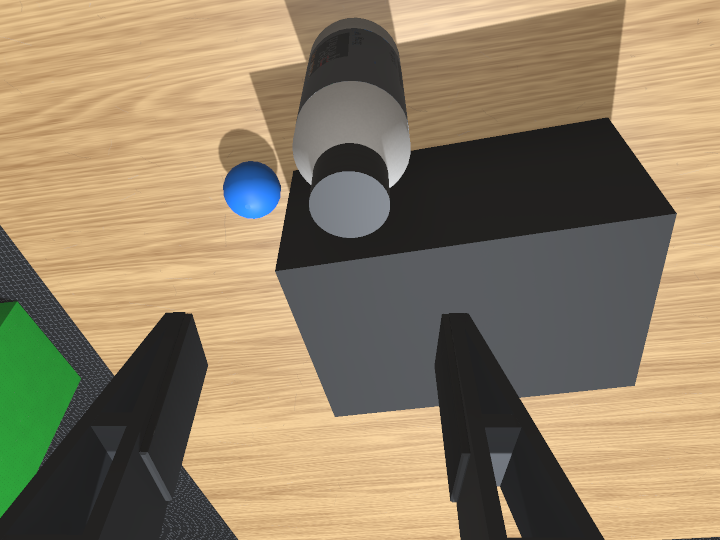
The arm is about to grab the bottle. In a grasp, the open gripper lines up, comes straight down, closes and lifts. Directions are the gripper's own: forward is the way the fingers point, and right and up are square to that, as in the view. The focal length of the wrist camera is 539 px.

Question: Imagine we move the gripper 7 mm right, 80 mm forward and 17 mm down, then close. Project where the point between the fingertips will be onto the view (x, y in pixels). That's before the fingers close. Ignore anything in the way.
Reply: [356, 198]

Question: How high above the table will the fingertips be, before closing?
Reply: 116 mm

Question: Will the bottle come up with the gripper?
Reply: Yes.

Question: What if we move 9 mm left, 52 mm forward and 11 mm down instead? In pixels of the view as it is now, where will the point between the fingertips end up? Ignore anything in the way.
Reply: [301, 234]

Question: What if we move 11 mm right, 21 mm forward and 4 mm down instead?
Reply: [368, 287]
